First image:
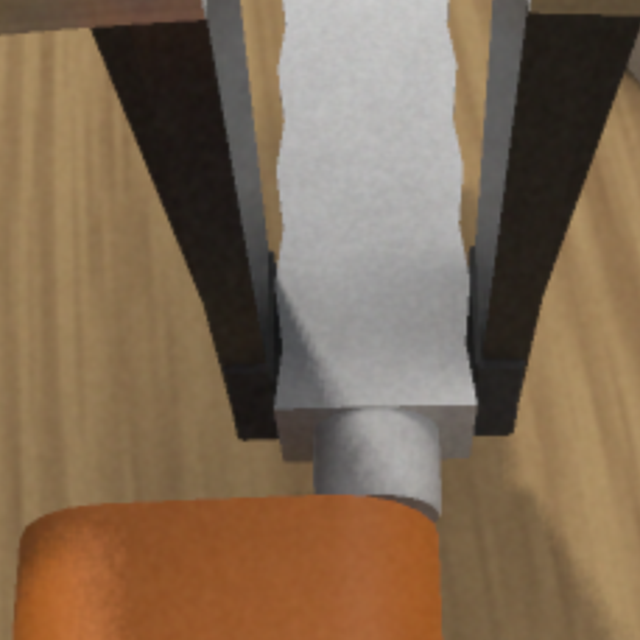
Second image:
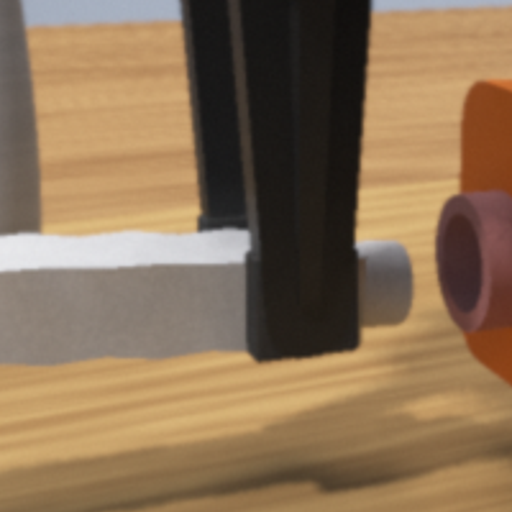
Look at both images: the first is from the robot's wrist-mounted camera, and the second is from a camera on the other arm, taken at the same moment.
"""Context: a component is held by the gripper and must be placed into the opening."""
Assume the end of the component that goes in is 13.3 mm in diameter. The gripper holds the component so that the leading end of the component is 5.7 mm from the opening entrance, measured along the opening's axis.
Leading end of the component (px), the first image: [378, 517]
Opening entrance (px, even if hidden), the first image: [262, 550]
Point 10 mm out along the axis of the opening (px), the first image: [263, 460]
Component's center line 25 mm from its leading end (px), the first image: [373, 306]
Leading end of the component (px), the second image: [398, 282]
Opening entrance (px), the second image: [462, 263]
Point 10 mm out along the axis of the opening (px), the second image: [399, 269]
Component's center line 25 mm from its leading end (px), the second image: [240, 289]
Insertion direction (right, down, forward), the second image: [0.88, -0.07, 0.47]
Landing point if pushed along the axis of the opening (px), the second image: [432, 279]
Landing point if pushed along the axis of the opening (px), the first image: [379, 568]
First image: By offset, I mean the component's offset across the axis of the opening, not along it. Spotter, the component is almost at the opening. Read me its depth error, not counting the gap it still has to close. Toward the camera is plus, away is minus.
-4.8 mm
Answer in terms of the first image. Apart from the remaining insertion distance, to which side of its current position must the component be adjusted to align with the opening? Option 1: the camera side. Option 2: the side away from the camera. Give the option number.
1
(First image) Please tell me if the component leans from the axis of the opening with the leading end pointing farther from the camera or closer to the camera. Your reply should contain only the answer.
Farther
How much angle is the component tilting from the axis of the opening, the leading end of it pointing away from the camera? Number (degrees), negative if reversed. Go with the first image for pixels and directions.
4
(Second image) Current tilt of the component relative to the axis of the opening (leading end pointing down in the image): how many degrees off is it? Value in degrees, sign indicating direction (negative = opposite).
3
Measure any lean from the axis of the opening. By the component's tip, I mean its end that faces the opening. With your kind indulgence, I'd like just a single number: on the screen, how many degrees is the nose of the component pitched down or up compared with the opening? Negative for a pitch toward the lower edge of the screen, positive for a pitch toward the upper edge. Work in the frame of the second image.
-3°
